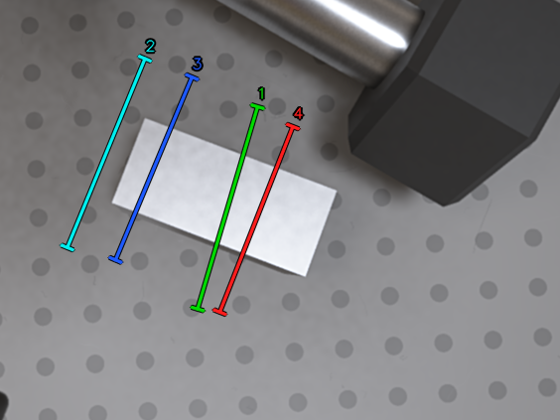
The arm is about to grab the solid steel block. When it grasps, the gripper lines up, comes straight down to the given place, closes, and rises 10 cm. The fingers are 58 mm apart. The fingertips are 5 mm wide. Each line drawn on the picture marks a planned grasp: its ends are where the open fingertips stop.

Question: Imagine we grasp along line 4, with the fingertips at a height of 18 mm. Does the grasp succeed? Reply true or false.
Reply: true
